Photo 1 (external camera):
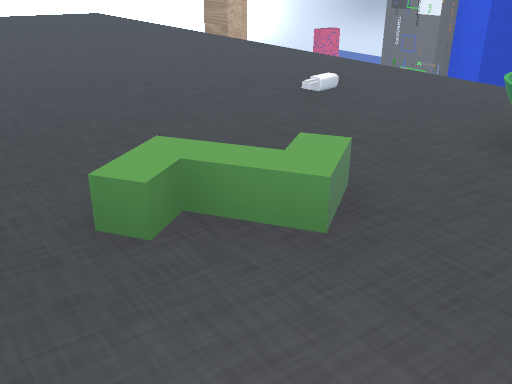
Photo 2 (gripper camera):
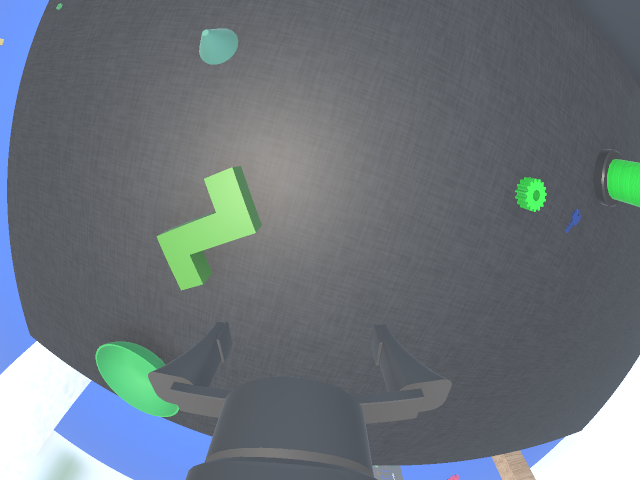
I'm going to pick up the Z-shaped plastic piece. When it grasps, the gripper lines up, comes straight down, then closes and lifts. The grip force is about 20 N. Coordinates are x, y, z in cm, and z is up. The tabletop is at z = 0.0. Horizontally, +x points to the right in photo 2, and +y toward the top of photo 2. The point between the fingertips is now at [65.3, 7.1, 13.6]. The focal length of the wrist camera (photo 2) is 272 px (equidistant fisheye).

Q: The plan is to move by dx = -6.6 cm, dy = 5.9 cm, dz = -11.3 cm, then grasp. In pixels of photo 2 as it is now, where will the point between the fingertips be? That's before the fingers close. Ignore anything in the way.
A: [234, 202]

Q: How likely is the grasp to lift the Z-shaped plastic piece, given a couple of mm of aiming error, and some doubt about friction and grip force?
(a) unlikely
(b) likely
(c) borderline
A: b

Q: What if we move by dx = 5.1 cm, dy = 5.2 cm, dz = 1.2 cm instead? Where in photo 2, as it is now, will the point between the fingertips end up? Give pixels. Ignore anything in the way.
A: [405, 260]

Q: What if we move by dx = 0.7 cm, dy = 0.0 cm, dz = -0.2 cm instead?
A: [312, 334]

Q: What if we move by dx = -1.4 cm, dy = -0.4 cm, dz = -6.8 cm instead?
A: [287, 288]

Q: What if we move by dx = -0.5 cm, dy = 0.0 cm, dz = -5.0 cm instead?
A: [297, 295]

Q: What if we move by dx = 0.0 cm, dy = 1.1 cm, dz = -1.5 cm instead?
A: [301, 306]

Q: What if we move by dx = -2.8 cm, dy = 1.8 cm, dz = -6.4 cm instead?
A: [268, 265]

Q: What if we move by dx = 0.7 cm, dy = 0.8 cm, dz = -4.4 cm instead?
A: [313, 289]

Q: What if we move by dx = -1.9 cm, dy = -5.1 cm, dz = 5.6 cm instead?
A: [264, 462]
